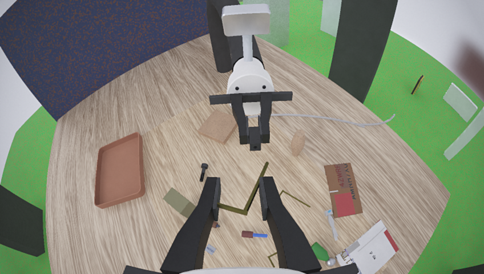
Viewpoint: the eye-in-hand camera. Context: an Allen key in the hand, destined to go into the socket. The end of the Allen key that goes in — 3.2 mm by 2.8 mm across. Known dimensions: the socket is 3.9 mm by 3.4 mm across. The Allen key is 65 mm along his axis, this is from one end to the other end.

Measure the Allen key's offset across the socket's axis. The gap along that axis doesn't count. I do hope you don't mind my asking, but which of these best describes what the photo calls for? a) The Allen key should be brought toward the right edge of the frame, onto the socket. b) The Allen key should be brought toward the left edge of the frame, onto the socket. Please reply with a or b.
b
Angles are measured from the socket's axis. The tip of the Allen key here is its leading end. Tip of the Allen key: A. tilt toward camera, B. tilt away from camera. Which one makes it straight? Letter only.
A
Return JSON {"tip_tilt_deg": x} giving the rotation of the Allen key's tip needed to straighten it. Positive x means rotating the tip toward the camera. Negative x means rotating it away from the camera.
{"tip_tilt_deg": 24}
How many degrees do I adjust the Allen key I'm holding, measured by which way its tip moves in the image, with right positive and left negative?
-16°
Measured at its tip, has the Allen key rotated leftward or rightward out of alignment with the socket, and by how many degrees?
Rightward, 16°
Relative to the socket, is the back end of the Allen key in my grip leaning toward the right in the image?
No
